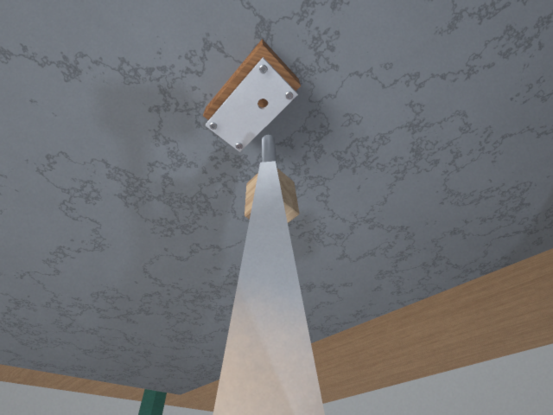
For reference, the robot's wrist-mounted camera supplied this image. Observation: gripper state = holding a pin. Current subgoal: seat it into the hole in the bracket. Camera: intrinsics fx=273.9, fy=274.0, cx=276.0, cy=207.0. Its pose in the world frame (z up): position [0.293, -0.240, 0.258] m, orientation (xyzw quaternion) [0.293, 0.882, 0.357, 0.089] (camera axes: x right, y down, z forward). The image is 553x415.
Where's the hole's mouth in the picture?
(263, 104)
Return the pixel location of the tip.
(268, 140)
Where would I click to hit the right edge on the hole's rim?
(268, 103)
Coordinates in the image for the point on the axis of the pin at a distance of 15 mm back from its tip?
(268, 150)
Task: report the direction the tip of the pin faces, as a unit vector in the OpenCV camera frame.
[-0.05, -0.64, 0.77]
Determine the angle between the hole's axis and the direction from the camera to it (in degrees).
22.5
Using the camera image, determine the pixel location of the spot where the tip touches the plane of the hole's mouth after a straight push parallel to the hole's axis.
(266, 103)
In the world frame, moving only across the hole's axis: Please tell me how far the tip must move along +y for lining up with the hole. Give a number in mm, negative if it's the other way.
-1.5
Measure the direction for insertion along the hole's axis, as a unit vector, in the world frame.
[0.00, 0.00, -1.00]
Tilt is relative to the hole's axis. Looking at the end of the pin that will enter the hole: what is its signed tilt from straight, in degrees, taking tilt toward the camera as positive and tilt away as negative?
-3.5°
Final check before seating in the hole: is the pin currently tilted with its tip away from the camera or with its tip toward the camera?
It is tilted with its tip 3.5° away from the camera.
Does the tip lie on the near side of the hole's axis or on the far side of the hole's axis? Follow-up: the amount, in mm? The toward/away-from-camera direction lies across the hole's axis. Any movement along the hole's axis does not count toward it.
0.1 mm to the near side
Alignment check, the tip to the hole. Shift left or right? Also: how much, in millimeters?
2.8 mm left
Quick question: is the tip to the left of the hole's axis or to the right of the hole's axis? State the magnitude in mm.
2.8 mm right
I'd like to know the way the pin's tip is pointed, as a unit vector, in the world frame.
[0.03, 0.05, -1.00]
